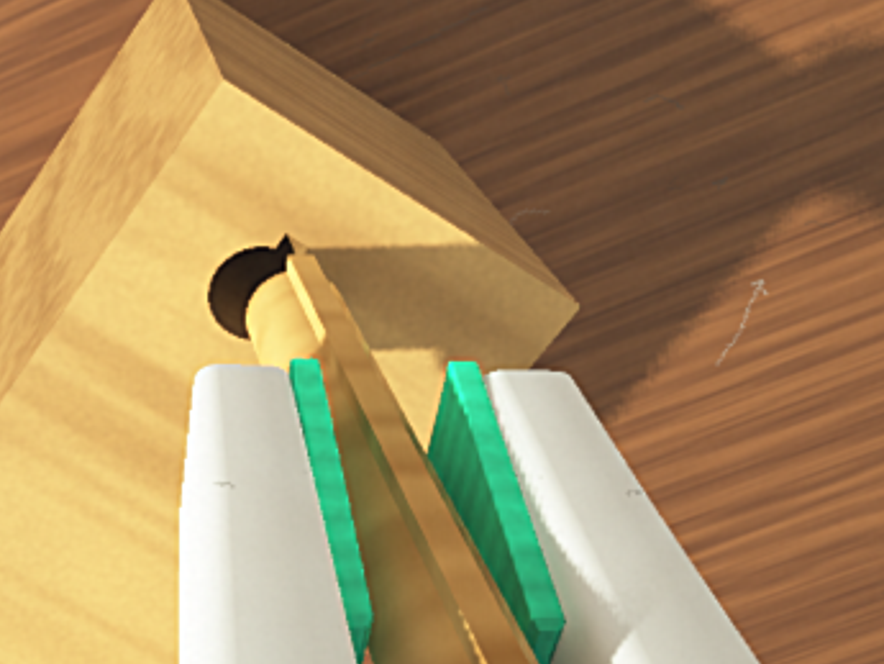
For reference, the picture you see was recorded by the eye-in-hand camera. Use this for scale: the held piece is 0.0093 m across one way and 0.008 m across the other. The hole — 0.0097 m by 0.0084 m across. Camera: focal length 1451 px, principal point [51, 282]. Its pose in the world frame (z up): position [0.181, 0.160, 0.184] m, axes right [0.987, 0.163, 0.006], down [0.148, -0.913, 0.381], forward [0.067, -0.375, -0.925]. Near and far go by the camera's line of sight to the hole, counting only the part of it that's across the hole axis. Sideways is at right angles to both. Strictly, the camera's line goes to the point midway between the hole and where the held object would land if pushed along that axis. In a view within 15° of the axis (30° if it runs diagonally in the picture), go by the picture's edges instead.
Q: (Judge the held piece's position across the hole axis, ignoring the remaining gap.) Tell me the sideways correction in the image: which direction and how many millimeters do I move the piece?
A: Left, 2.1 mm
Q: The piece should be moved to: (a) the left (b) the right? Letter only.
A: a
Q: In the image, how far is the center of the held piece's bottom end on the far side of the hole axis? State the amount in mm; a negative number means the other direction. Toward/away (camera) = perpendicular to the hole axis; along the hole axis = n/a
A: 2.3
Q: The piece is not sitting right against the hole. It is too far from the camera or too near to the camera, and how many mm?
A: Too far from the camera, by 2.3 mm.
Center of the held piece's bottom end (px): [295, 315]
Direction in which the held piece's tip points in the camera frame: [-0.04, -0.40, 0.91]
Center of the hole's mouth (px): [259, 294]
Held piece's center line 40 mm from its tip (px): [433, 619]
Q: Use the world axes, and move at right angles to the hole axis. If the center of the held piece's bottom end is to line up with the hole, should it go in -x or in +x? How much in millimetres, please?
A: -x, 3.0 mm
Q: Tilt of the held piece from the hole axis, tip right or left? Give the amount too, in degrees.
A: Left, 1°
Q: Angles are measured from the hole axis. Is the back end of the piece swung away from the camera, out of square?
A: Yes
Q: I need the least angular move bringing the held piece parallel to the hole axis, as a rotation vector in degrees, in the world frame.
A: [-1, -2, 0]
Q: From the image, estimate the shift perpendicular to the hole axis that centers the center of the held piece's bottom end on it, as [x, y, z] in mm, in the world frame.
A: [-3.0, 0.9, 0.0]
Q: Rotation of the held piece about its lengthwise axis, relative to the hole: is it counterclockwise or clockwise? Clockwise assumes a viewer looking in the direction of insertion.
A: Counterclockwise
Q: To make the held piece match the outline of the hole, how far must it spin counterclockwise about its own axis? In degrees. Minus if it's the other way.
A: -31
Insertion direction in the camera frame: [-0.01, -0.38, 0.92]
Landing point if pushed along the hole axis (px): [292, 309]
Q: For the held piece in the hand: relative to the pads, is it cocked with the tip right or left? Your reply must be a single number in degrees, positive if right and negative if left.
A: -3
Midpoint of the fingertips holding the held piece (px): [366, 438]
